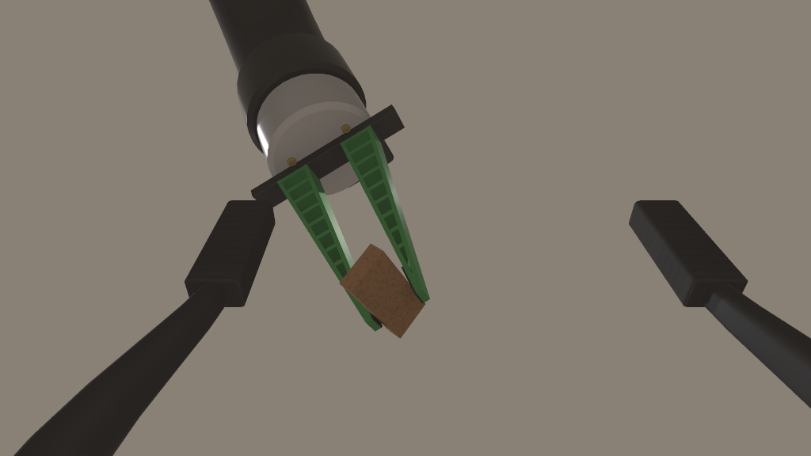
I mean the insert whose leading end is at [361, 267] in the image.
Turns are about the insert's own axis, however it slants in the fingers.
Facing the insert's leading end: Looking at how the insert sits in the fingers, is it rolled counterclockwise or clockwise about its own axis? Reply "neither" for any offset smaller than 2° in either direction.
Counterclockwise
